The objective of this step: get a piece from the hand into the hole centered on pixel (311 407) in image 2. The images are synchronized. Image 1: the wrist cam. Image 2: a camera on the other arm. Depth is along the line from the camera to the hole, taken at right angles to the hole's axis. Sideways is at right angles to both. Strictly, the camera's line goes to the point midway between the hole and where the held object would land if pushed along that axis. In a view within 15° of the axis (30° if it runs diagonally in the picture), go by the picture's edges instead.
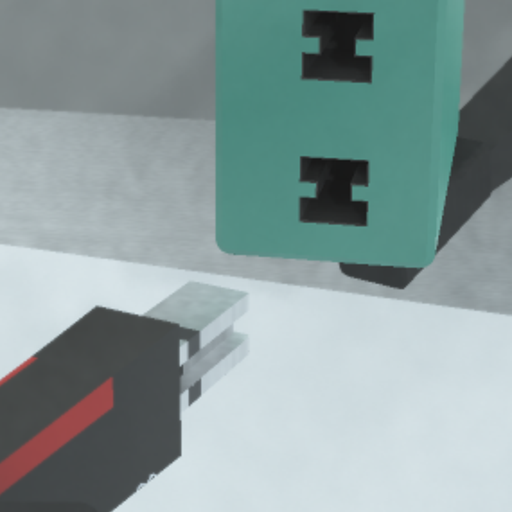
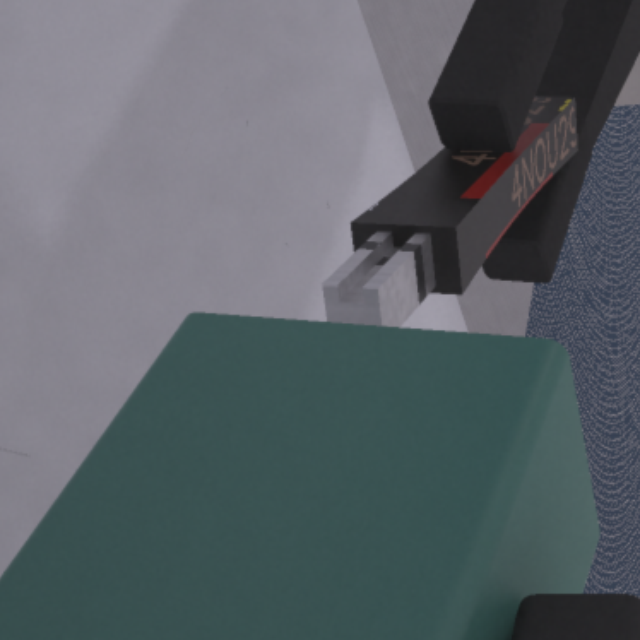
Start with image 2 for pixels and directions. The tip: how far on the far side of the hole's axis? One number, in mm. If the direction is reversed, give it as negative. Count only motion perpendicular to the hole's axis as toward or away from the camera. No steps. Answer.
11.0
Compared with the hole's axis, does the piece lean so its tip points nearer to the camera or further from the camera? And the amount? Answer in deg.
nearer, 15°
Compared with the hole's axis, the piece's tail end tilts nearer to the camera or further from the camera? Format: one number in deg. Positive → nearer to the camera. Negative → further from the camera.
-15
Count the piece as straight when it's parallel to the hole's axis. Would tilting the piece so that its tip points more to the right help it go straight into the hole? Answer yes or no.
yes
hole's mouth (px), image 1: (333, 191)
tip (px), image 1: (221, 315)
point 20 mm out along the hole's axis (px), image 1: (307, 251)
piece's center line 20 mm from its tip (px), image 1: (116, 398)
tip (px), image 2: (353, 314)
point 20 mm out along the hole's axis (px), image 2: (388, 271)
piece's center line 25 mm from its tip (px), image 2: (431, 232)
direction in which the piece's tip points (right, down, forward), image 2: [-0.19, 0.36, -0.91]
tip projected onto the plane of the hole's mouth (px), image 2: (268, 464)
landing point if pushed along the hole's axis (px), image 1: (260, 242)
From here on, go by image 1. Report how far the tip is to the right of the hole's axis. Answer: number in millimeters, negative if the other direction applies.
-5.1
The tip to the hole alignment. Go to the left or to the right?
right
